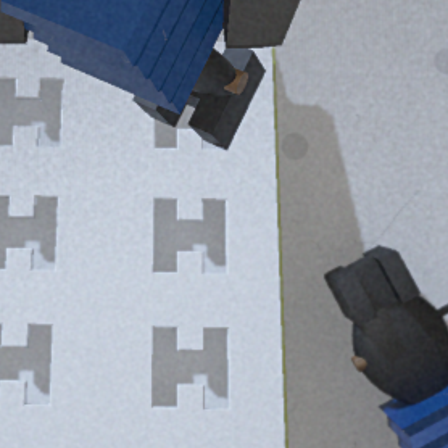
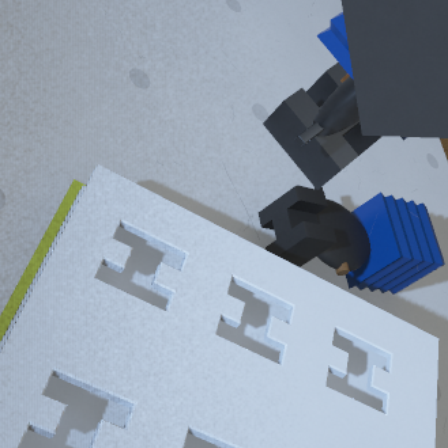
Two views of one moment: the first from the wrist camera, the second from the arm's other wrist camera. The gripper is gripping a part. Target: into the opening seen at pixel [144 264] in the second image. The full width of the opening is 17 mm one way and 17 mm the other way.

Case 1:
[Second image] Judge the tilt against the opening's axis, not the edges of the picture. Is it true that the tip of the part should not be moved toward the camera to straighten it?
No
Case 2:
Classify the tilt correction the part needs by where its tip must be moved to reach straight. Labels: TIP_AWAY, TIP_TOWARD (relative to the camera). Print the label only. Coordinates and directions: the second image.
TIP_TOWARD
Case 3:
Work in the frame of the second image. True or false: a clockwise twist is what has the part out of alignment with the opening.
True
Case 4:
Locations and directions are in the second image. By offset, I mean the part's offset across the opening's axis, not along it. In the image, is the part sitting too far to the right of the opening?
Yes
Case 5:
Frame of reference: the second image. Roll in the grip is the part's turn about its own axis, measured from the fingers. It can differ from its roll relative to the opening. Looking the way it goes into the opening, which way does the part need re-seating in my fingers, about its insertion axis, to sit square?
Counterclockwise
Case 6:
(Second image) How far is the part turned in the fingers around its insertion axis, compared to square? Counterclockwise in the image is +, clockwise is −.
-28°
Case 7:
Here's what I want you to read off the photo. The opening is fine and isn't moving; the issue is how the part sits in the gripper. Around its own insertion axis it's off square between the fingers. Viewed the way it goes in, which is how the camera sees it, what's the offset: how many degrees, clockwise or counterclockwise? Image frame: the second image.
28 degrees clockwise
